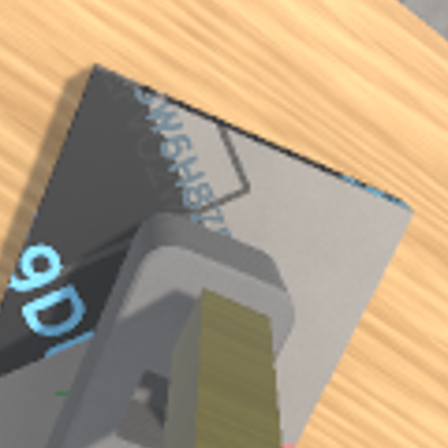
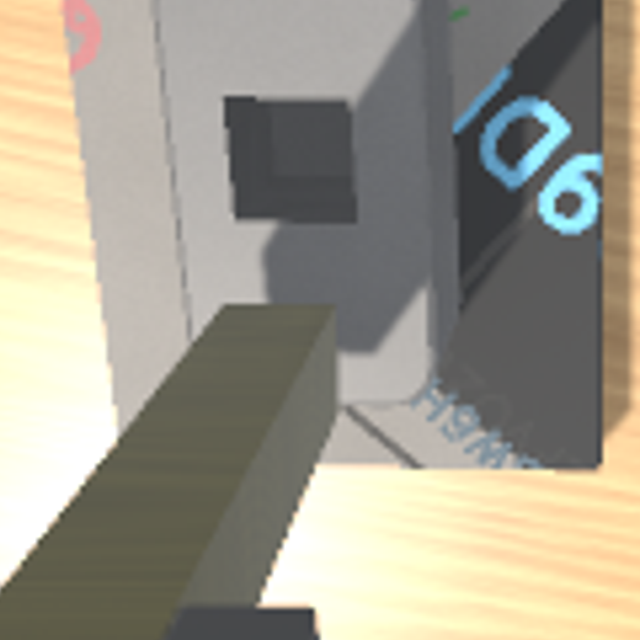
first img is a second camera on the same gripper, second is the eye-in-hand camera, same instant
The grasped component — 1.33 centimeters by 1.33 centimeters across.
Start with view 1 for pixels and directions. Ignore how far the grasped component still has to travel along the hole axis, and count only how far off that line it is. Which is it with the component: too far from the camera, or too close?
Too close to the camera, 18.2 mm.
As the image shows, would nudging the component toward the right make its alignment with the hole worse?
Yes
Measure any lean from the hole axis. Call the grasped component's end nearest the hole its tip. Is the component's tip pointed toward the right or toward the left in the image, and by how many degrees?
Toward the right, 5°
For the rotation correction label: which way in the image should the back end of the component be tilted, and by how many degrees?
Right, 5°
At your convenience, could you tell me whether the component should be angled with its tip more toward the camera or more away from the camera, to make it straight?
Away
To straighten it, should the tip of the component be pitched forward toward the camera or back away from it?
The tip should be pitched back away from the camera.
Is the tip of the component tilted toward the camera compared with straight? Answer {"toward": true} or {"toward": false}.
{"toward": true}
